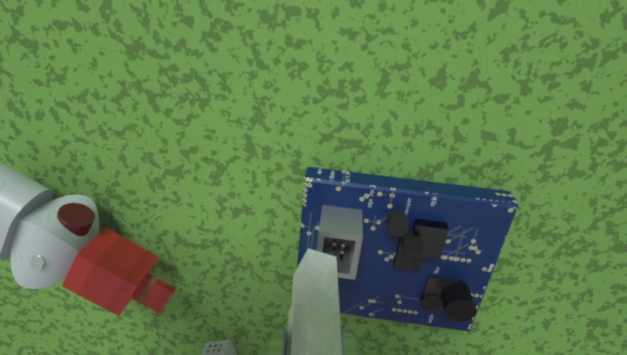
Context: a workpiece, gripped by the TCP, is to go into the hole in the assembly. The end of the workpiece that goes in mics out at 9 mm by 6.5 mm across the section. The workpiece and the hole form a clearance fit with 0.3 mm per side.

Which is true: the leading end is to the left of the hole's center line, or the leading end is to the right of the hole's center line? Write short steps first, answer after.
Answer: Leading end at (314, 265), hole at (337, 256)
Gap along the axis ≈ 4.4 mm
Pushed straight in, it lands at (316, 252)
Its miss has a component of 21.5 px to the left
Scale that way ≈ 4.37 px/mm
Offset = 21.5 / 4.37 = 4.9 mm
Answer: left
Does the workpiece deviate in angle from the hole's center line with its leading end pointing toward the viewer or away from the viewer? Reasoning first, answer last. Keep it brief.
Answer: Leading end at (314, 265)
10 mm back along its center line: (314, 303)
If it were straight, that would be at (309, 298)
The difference has a component of 5.2 px away from the viewer
At about 3.82 px/mm, that's 5.2 / 3.82 = 1.4 mm
Its rear end leans asin(1.4 / 10) = 8° that way, so its leading end points toward the viewer
Answer: toward
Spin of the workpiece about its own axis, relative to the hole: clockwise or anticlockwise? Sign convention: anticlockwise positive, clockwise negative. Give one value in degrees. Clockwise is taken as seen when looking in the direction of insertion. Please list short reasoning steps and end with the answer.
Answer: Across its leading end, its midline runs from (300, 261) to (327, 269)
Matched to the hole, that would run from (299, 264) to (329, 266)
So it's rolled about 18° clockwise
Answer: -18
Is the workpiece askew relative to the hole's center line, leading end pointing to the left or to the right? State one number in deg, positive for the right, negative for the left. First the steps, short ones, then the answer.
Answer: Leading end at (314, 265)
10 mm back along its center line: (314, 303)
If it were straight, that would be at (309, 298)
The difference has a component of 5.2 px to the right
At about 5.09 px/mm, that's 5.2 / 5.09 = 1.0 mm
Its rear end leans asin(1.0 / 10) = 6° that way, so its leading end points to the left
Answer: -6
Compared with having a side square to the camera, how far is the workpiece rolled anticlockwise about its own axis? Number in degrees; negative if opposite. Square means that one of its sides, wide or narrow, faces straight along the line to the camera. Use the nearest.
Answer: -22
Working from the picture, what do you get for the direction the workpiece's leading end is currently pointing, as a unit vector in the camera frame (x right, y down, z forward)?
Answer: [0.00, -0.56, 0.83]
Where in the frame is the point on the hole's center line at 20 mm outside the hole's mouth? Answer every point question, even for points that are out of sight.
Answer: (332, 324)
